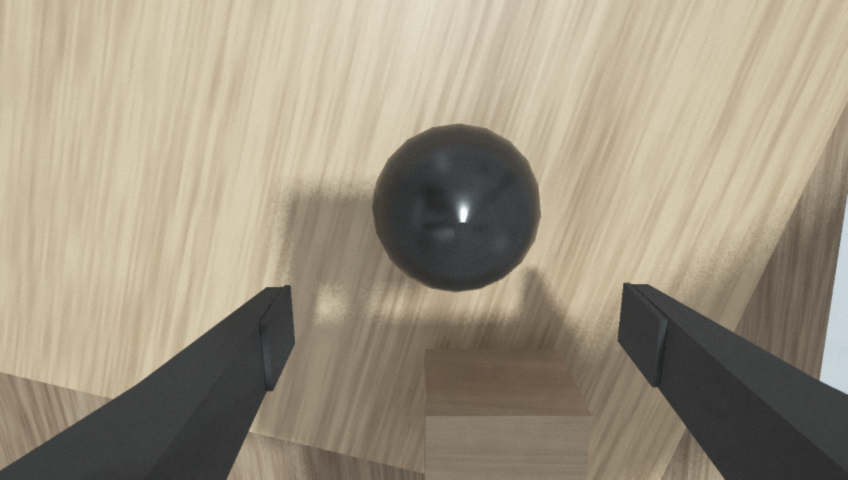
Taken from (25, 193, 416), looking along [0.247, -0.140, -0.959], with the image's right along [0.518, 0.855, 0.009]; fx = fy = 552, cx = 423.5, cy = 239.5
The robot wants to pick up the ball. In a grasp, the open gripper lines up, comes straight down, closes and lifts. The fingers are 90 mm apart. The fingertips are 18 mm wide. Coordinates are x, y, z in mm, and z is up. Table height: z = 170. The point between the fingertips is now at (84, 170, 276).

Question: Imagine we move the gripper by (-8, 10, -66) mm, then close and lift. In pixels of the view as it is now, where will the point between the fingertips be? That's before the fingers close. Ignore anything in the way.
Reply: (456, 213)

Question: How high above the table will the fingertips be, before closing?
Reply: 40 mm

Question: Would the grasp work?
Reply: Yes

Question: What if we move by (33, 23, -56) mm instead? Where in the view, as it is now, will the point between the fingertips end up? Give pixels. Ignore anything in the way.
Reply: (542, 293)

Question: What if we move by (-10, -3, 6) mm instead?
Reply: (430, 296)

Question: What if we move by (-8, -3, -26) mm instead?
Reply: (430, 266)

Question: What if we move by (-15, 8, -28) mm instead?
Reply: (447, 226)

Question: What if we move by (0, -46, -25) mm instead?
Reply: (331, 349)

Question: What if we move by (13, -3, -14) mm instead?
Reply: (468, 332)

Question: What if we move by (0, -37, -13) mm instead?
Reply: (350, 353)

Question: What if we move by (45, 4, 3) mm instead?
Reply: (547, 432)
